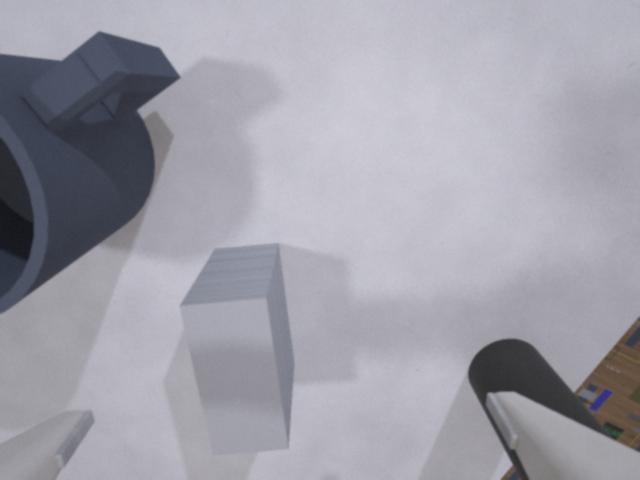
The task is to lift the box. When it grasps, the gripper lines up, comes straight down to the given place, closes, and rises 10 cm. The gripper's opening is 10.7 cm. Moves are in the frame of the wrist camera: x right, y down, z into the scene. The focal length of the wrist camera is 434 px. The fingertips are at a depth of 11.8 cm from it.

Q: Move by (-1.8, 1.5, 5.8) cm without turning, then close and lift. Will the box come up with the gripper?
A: Yes.
